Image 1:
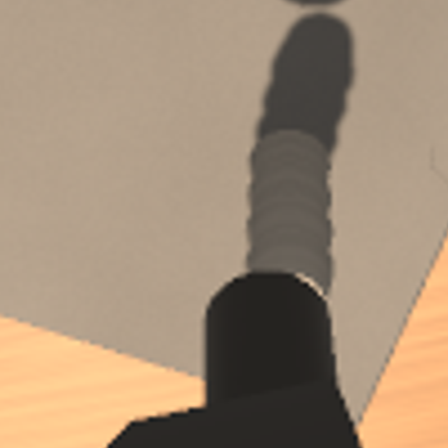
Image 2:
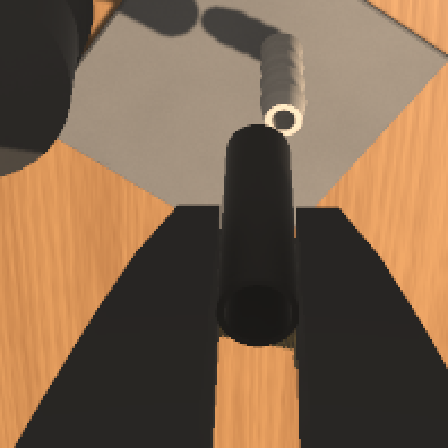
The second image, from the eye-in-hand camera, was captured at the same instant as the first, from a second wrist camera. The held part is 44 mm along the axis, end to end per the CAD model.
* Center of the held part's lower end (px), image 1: (267, 322)
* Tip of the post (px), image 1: (288, 305)
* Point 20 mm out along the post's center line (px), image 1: (288, 427)
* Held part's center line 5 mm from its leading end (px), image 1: (269, 352)
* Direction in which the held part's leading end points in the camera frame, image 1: [-0.01, -0.35, 0.93]
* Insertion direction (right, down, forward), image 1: [0.04, -0.36, 0.93]
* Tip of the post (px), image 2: (283, 120)
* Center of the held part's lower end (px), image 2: (258, 151)
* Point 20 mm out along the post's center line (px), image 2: (285, 180)
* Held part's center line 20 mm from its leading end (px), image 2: (258, 214)
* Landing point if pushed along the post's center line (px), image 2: (258, 123)
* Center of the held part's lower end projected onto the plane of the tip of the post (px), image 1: (268, 266)

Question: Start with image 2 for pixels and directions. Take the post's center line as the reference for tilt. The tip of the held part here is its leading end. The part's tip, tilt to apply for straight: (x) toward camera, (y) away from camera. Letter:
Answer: x

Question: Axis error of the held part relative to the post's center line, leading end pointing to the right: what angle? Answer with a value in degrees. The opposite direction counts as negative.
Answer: -1

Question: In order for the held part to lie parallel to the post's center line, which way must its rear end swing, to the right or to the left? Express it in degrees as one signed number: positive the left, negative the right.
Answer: 1

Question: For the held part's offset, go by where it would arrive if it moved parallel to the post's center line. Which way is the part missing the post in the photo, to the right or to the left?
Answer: It's missing it to the left.

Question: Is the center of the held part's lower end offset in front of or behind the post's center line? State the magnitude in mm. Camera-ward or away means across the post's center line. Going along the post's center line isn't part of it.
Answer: 0.7 mm behind
